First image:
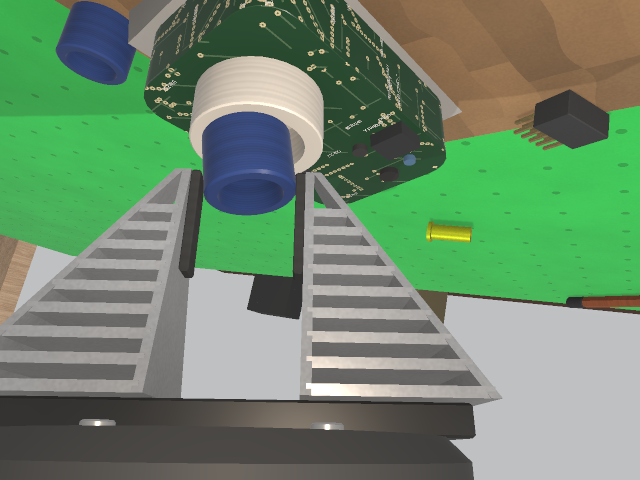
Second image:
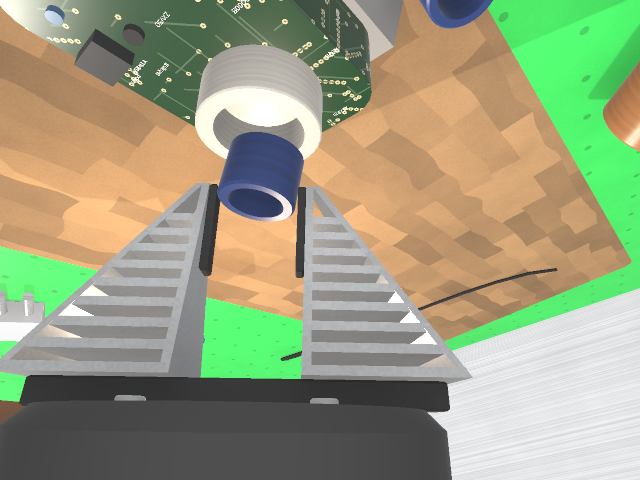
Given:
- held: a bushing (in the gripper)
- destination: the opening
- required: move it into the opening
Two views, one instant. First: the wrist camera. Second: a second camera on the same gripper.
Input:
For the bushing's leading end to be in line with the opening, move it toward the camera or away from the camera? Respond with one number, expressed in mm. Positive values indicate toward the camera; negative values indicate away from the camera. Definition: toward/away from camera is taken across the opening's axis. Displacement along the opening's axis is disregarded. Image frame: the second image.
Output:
6

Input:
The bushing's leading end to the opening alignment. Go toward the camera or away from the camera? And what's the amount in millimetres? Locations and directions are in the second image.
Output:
Toward, 6 mm

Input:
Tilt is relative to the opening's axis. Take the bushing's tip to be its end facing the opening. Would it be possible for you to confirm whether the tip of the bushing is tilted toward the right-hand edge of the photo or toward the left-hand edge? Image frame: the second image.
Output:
It is tilted toward the right-hand edge.

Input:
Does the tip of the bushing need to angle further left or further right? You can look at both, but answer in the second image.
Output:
Further left
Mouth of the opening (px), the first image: [256, 146]
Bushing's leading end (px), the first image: [246, 139]
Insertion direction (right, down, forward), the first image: [0.01, -0.92, 0.40]
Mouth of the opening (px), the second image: [259, 134]
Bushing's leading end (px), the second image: [267, 156]
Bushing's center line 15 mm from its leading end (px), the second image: [255, 202]
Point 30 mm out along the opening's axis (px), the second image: [250, 235]
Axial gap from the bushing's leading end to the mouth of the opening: 3 mm
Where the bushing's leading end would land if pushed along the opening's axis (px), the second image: [267, 149]
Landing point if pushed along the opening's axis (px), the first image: [247, 130]
